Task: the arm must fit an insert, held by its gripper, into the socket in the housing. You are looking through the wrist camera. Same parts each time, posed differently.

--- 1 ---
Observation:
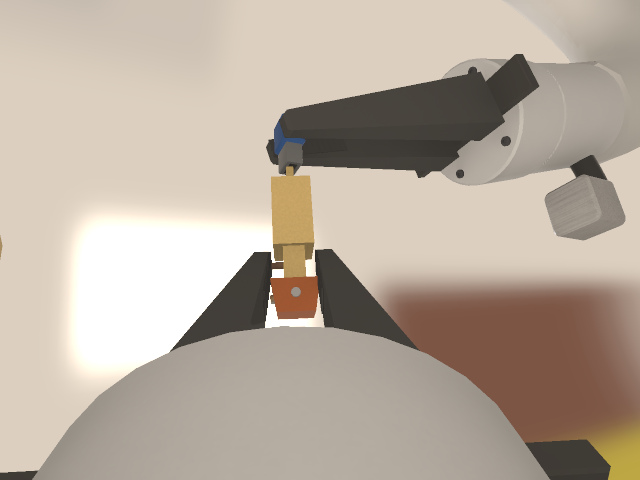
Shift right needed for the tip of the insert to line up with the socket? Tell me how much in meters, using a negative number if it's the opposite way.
0.000
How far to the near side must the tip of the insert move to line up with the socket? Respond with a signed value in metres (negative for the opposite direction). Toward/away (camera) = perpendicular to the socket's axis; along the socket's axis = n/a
0.002
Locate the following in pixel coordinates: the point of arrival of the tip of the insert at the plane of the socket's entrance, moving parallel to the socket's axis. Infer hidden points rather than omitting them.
(289, 170)

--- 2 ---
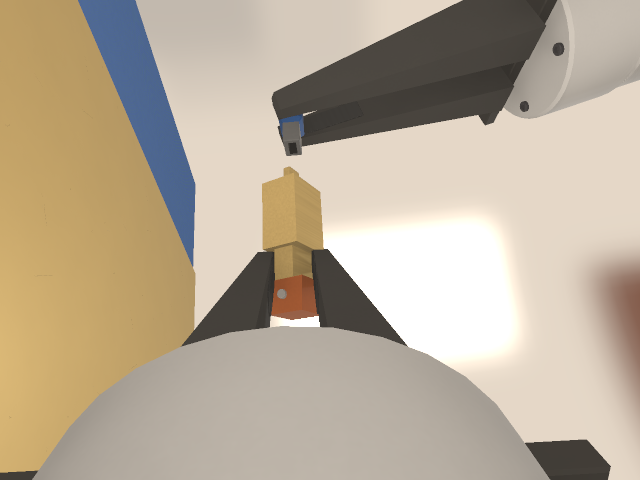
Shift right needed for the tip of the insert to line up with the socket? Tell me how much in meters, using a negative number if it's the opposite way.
0.001
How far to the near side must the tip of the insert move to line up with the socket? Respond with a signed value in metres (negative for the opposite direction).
0.004
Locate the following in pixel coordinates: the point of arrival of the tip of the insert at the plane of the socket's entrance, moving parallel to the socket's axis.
(290, 153)

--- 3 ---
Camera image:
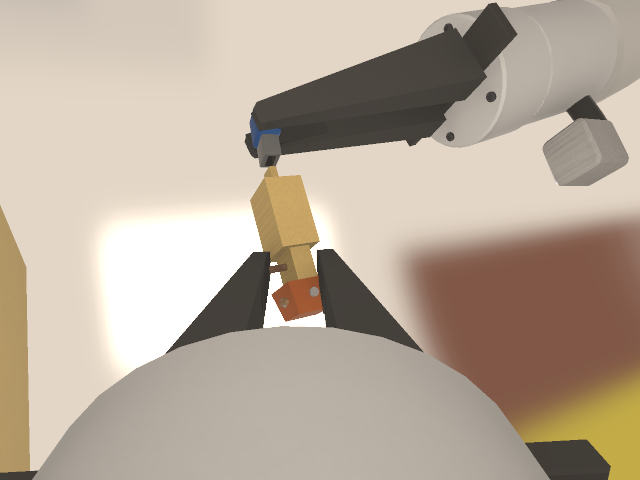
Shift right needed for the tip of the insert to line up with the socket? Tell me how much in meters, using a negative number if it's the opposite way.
0.001
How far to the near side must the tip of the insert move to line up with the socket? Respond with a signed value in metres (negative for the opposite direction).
0.001
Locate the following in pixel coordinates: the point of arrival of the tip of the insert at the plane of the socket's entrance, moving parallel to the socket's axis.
(268, 162)

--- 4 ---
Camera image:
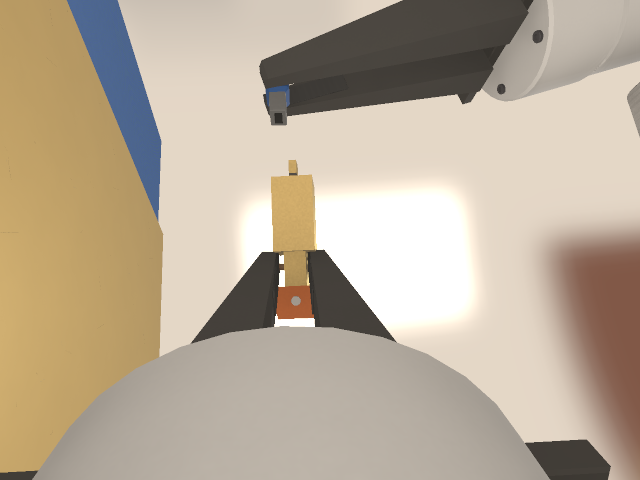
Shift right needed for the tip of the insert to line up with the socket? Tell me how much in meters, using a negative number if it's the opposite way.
-0.005
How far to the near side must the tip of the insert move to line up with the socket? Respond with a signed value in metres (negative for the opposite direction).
-0.005
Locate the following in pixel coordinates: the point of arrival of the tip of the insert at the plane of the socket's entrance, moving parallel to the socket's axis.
(291, 111)

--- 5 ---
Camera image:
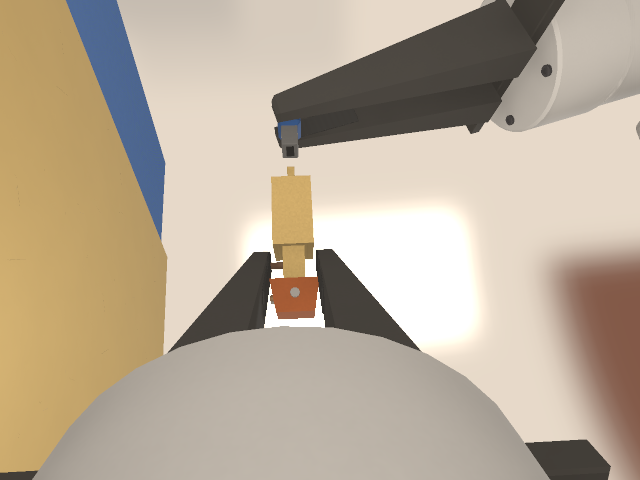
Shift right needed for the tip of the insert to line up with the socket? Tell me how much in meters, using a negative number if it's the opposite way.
0.000
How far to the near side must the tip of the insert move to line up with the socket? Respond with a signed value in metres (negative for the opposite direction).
0.000
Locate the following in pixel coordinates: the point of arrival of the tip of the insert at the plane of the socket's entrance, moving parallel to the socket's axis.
(290, 151)

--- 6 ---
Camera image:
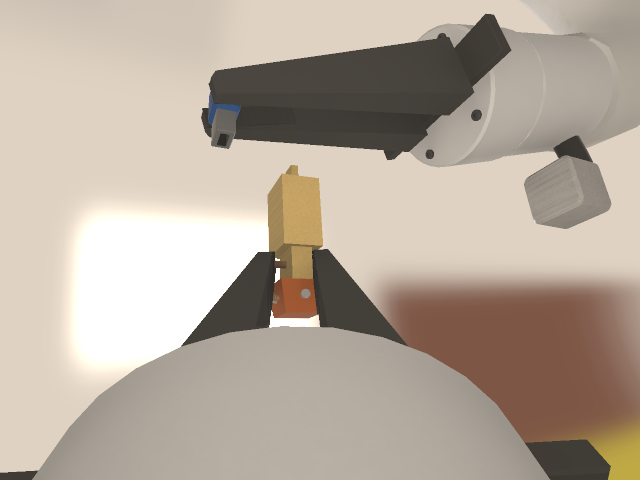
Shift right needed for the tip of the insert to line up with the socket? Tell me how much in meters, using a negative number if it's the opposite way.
-0.027
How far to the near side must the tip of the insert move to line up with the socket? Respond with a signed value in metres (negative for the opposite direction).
0.020
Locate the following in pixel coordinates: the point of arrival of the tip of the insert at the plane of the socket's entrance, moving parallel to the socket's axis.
(291, 168)

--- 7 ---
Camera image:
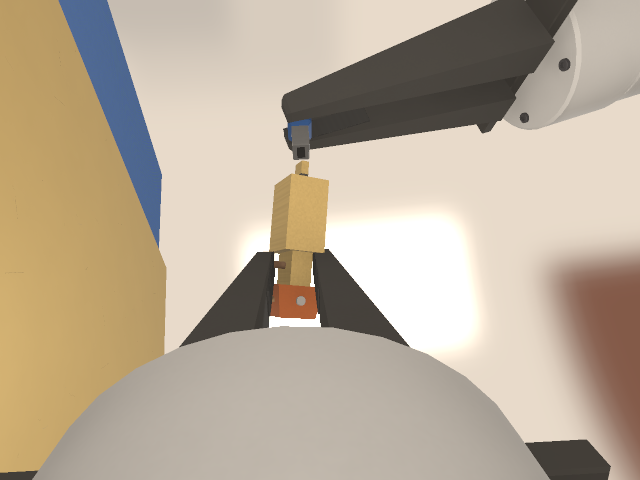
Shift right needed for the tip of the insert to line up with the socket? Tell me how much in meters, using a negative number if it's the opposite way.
0.000
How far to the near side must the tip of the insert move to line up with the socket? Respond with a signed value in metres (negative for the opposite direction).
-0.003
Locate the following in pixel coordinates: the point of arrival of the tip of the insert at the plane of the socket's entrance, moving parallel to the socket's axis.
(301, 149)

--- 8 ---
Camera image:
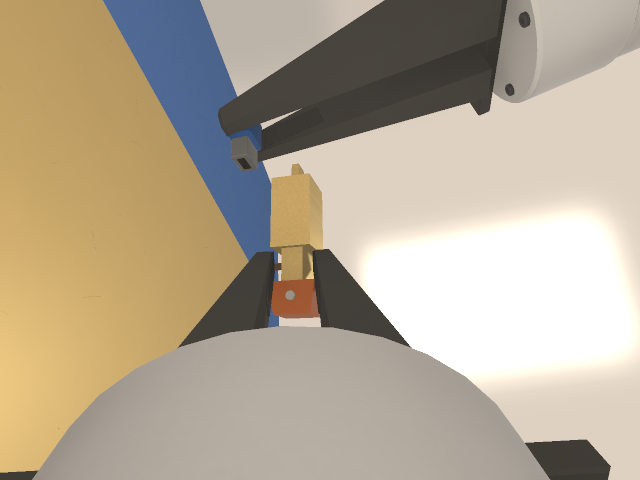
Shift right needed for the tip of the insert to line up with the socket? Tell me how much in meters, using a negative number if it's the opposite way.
-0.022
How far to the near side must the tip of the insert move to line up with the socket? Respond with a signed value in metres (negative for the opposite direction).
0.001
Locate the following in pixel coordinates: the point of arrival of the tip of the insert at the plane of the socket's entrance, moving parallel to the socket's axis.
(297, 166)
